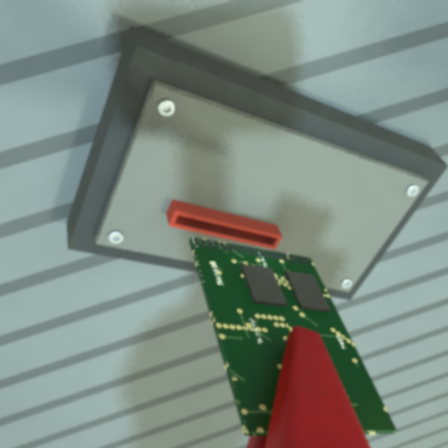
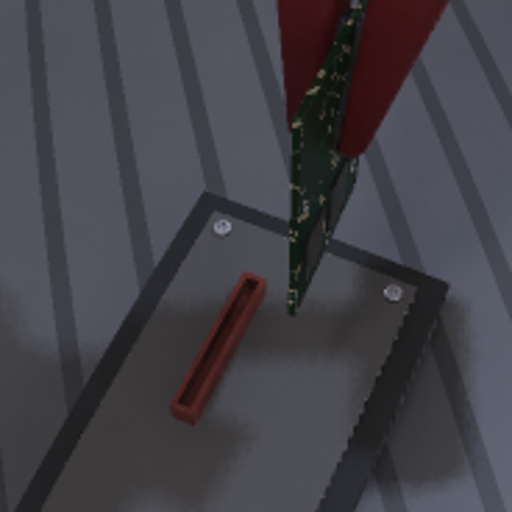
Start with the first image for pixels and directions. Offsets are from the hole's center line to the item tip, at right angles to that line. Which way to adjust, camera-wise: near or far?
Far.

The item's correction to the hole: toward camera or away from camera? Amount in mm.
Away from camera, 25 mm.

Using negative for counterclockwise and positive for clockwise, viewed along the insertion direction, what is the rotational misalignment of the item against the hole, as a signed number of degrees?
-3°
